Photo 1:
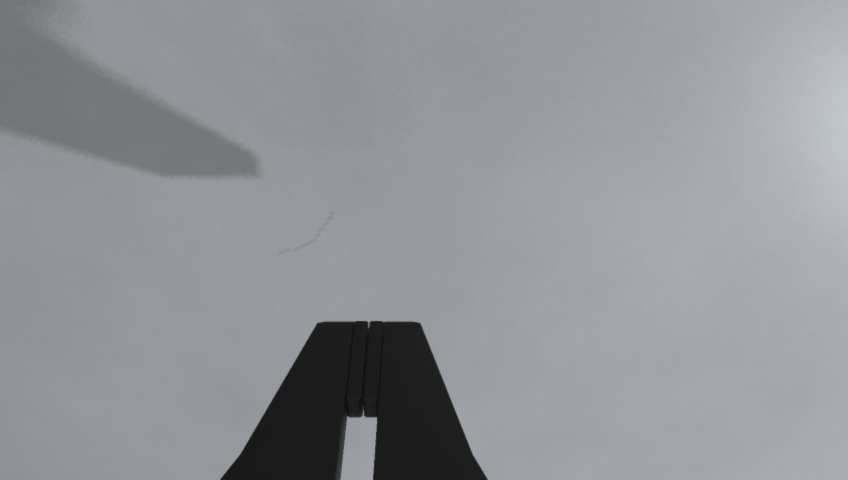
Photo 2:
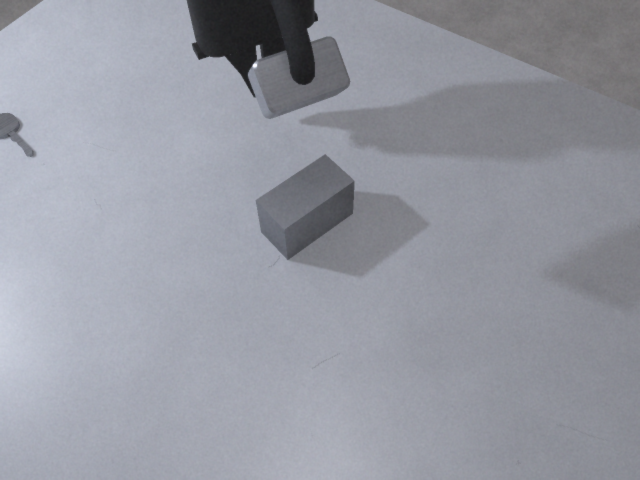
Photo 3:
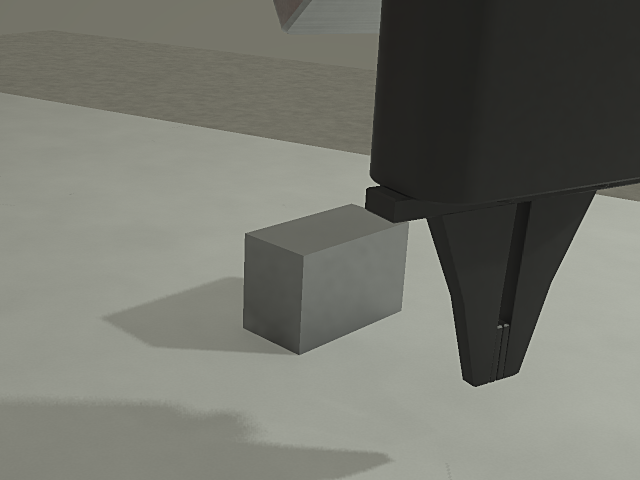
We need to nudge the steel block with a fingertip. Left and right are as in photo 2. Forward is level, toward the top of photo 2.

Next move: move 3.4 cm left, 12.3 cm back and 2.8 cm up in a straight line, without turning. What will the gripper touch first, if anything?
Nothing
